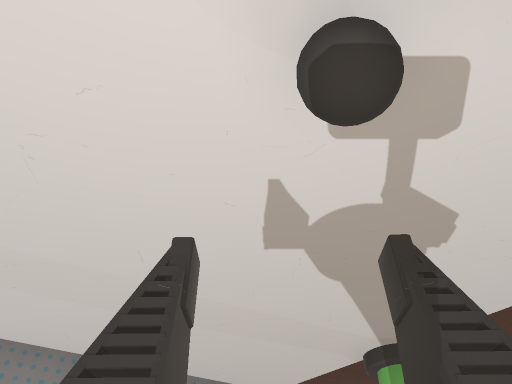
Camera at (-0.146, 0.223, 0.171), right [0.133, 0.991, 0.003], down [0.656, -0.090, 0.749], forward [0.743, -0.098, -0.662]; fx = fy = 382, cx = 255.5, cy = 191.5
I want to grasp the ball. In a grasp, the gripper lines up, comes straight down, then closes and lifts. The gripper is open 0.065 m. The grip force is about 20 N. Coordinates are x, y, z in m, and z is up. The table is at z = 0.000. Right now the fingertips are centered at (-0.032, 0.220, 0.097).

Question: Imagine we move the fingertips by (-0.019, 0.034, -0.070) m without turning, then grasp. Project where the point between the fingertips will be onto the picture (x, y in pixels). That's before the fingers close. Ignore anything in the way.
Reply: (356, 79)

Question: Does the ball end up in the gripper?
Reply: Yes

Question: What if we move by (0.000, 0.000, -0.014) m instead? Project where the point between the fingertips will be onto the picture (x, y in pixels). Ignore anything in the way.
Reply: (287, 217)

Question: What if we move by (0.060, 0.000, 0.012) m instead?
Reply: (300, 345)

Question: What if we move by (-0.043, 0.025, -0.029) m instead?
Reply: (356, 90)

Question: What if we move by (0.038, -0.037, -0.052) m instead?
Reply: (218, 210)

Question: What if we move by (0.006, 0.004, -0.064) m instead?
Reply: (290, 141)

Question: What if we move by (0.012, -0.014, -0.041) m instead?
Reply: (255, 189)

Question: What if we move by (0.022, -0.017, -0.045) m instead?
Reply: (251, 197)
